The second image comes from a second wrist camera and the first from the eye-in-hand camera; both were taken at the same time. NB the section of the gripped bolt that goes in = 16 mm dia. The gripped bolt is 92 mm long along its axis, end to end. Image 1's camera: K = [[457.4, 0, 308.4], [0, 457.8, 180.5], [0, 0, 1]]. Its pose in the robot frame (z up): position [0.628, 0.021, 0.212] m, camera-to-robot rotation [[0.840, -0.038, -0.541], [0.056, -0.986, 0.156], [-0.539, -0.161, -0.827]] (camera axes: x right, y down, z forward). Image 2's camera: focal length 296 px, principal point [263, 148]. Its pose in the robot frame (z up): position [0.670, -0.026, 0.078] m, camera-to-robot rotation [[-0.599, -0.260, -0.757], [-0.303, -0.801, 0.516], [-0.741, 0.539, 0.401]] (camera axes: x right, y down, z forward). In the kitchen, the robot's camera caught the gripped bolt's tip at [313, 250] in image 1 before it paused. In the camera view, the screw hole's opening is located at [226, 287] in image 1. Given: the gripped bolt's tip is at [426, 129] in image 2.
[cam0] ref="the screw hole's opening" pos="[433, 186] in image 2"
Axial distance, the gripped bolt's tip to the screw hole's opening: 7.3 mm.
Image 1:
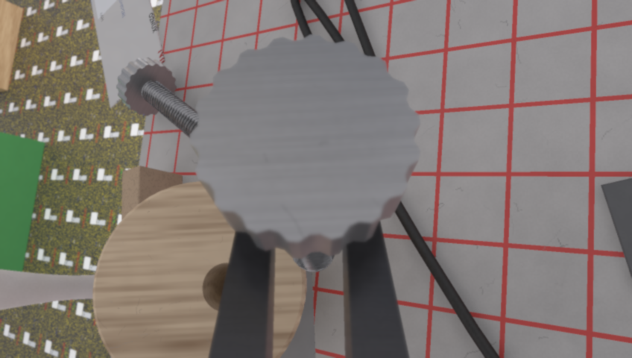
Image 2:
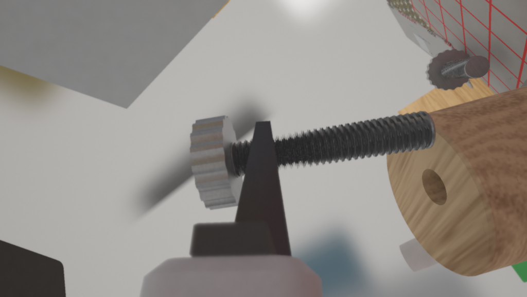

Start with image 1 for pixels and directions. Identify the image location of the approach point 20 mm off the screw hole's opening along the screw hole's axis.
[215, 287]
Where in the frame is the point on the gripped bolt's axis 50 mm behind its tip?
[310, 206]
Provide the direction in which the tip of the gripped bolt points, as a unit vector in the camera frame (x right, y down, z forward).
[0.02, 0.36, 0.93]
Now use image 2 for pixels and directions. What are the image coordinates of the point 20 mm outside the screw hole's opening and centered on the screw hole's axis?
[393, 198]
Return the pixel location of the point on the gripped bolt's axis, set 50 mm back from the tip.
[303, 148]
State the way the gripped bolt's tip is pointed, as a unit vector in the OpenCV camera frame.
[0.99, -0.16, -0.07]
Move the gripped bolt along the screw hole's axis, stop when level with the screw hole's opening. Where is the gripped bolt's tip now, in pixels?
[443, 124]
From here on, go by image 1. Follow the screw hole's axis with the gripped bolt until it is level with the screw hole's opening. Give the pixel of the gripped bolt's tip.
[313, 251]
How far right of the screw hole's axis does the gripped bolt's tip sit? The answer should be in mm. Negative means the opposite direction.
31.5
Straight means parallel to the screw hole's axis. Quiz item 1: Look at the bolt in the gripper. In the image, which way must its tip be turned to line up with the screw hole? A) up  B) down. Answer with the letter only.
A
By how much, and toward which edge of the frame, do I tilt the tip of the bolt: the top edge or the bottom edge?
8.5° toward the top edge
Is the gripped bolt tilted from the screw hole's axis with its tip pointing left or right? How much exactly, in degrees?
right, 1.3°
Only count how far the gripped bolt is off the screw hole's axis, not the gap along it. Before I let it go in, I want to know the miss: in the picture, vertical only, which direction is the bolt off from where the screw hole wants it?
Up
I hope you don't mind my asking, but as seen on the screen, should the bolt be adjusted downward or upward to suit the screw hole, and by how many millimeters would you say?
Downward, 12.8 mm
